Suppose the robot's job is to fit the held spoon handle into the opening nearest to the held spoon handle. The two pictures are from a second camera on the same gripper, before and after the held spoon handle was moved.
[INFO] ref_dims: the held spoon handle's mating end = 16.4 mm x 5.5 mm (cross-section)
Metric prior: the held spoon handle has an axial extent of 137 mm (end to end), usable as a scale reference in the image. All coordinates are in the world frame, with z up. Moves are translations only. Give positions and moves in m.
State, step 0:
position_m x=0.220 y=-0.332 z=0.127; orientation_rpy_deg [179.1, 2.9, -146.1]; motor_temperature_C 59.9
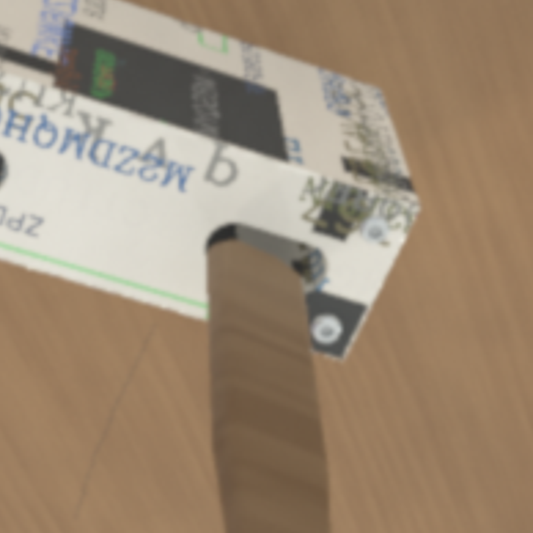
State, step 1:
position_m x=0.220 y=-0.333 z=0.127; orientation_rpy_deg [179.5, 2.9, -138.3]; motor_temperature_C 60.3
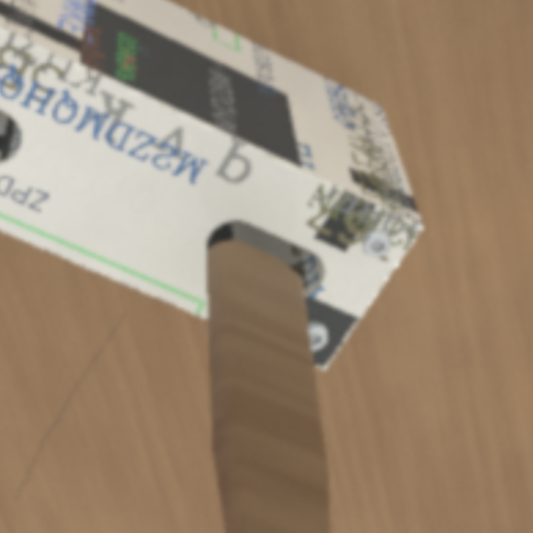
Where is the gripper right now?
x=0.220 y=-0.333 z=0.127
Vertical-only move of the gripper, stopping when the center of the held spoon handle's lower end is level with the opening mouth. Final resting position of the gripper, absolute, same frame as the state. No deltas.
x=0.220 y=-0.333 z=0.126
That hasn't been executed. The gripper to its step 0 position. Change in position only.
x=0.000 y=0.001 z=0.000
